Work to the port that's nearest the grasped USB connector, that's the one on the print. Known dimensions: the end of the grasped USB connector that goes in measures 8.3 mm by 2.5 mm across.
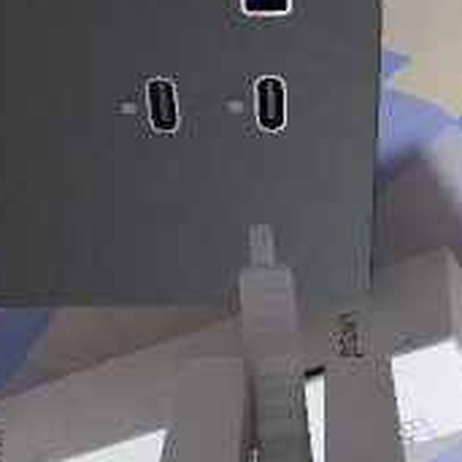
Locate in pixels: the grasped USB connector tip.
(261, 242)
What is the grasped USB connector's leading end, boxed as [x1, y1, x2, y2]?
[249, 222, 273, 262]
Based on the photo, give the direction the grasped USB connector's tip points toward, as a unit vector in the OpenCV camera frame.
[-0.11, -0.91, 0.40]
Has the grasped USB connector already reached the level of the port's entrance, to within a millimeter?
No
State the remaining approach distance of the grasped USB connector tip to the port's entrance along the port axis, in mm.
27 mm
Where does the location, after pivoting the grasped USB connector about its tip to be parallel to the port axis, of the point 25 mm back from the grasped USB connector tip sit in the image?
(253, 426)
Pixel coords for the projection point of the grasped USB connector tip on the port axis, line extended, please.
(263, 260)
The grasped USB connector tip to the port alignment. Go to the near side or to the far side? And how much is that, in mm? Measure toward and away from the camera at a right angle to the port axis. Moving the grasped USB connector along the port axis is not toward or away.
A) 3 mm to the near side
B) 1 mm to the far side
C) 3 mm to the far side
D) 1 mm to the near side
C
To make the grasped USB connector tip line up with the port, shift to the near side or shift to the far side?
Far side
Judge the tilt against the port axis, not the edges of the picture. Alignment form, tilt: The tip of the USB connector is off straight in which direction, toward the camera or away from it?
The tip is off straight by 8.0° toward the camera.
